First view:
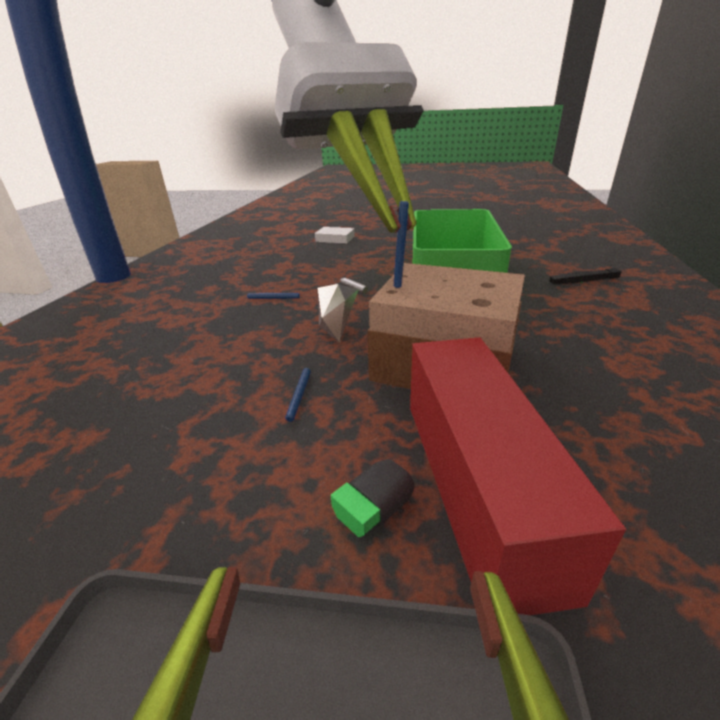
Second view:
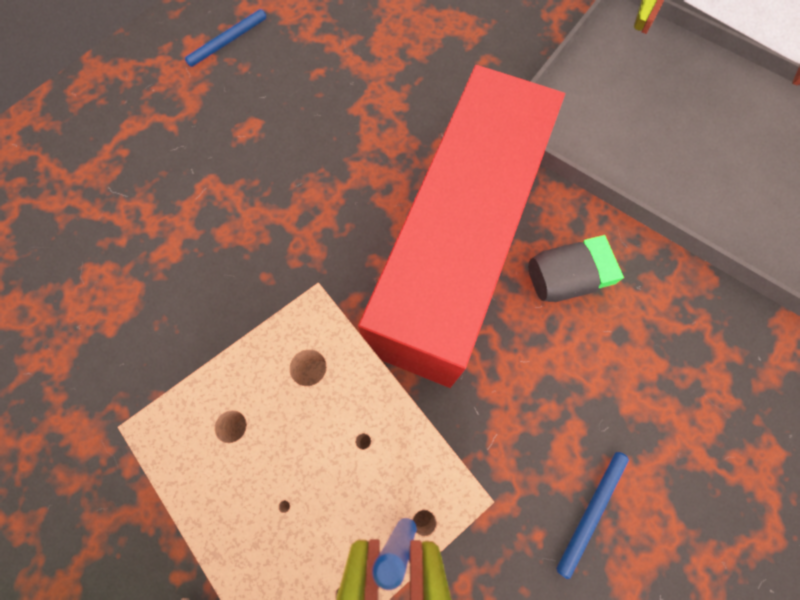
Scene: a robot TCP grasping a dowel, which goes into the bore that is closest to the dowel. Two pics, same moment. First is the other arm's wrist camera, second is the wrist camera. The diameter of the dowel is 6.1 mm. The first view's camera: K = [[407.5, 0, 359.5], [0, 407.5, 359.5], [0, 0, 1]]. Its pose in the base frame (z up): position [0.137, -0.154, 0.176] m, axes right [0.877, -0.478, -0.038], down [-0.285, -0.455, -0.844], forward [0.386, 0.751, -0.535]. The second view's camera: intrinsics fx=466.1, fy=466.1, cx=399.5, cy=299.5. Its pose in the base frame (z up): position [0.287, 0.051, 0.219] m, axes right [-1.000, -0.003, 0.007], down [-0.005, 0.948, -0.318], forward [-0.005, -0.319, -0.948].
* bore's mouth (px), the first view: [391, 291]
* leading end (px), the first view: [397, 287]
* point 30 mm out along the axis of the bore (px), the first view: [392, 248]
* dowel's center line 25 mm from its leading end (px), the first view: [400, 251]
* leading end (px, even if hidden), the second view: [406, 528]
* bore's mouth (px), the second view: [424, 522]
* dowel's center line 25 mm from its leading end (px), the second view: [400, 542]
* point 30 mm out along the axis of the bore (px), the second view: [431, 539]
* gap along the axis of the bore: 1.4 mm
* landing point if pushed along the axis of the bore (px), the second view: [406, 527]
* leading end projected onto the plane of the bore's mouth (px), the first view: [397, 289]
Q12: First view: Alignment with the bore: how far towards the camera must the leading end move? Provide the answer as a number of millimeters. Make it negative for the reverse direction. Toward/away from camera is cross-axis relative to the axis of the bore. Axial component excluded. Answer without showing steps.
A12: 4.1
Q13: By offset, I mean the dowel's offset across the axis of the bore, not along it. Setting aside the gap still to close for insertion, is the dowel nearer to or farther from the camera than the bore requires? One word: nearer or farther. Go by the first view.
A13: farther
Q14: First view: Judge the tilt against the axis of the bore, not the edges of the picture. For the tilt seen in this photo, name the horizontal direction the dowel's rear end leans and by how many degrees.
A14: Right, 4°
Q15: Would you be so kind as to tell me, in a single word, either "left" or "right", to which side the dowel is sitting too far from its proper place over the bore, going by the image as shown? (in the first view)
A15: right
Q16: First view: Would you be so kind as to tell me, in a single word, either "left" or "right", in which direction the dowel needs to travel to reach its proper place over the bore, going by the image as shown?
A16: left
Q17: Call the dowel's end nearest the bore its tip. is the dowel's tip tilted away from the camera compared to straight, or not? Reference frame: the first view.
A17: no
